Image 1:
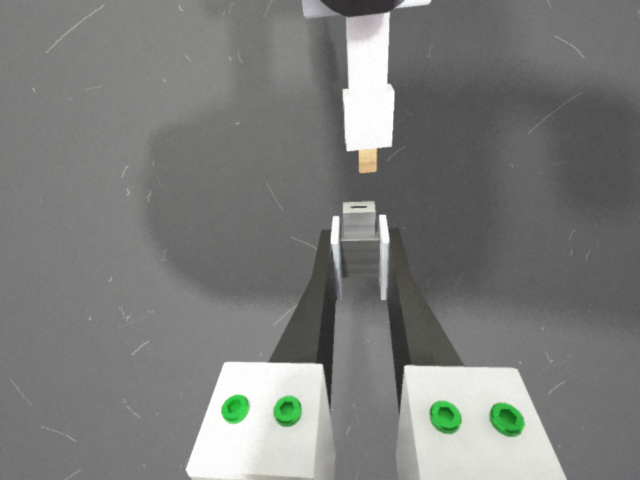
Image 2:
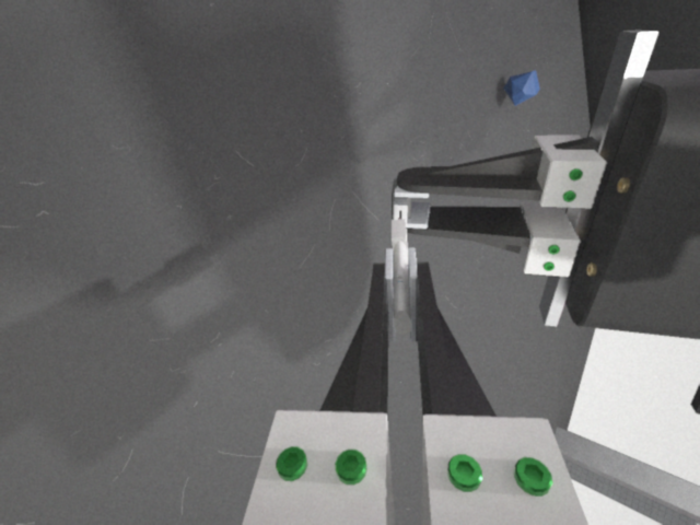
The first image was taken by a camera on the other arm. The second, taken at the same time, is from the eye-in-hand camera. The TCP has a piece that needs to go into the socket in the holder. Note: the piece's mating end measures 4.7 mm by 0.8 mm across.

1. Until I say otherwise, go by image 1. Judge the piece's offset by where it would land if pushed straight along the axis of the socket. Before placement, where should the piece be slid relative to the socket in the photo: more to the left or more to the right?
It should be slid more to the left.

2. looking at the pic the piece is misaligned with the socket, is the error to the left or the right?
to the right

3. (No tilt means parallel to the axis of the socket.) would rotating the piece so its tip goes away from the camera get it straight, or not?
no

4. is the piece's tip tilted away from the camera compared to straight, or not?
yes

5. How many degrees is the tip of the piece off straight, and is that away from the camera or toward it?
3°, away from the camera
